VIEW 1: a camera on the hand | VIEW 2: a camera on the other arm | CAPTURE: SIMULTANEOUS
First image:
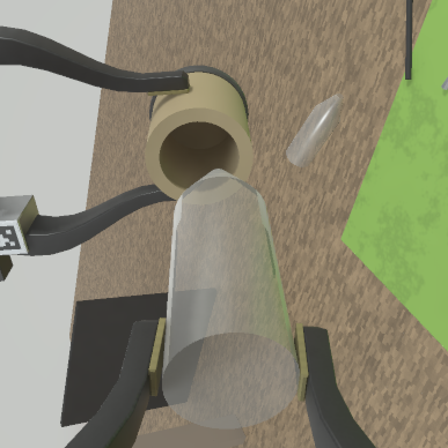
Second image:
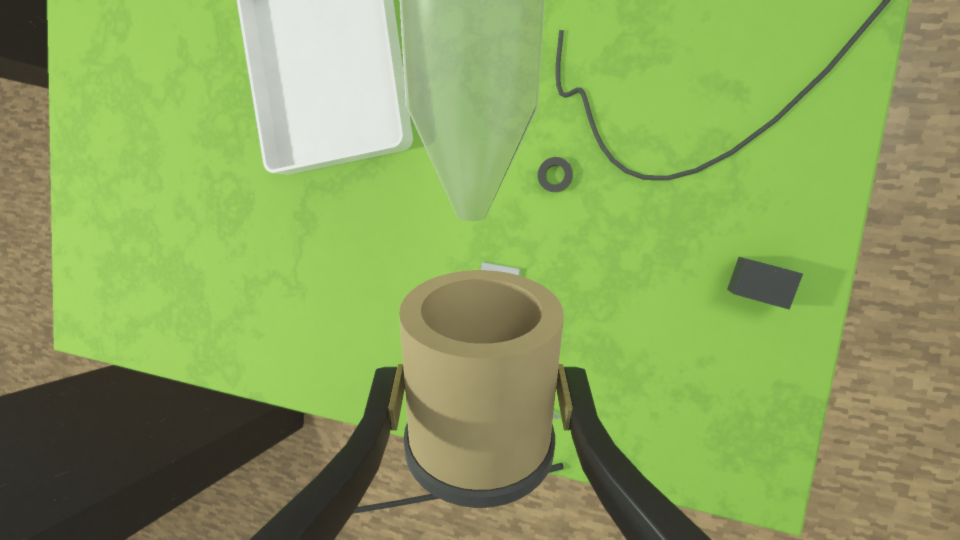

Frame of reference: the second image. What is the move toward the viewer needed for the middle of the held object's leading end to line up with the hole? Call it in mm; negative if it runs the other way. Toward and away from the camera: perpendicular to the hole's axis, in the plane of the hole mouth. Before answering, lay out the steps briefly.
The second image: tip at (471, 215), hole at (481, 307)
The first image: tip at (218, 177), hole at (199, 158)
Let g be the gap along the axis, d the offset away from the second image's camera, and s the offset to the right in the second image
s ≈ -2.7 mm
In the second image it looks 22.1 mm out along the axis: 0.85 g + 0.53 d + 0.01 s = 22.1
In the first image it looks 6.3 mm across the axis (right is positive): 0.99 d + 0.11 s = 6.3
Solving: g = 21.9 mm, d = 6.7 mm
=> 6.7
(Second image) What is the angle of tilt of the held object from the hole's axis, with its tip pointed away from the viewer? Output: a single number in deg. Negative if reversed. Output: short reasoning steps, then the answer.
If it were straight, the held object would be seen about 69° from end-on
It's seen about 69° from end-on
Its back end leans 69 - 69 = 0°
=> 0
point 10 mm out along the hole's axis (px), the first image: (199, 170)
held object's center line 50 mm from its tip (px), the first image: (224, 266)
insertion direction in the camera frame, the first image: [-0.08, -0.50, 0.86]
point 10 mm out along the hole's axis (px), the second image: (482, 272)
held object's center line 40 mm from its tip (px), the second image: (472, 31)
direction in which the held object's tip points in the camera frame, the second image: [-0.01, 0.88, 0.47]
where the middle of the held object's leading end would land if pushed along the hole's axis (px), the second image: (471, 294)
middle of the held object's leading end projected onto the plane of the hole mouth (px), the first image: (216, 150)
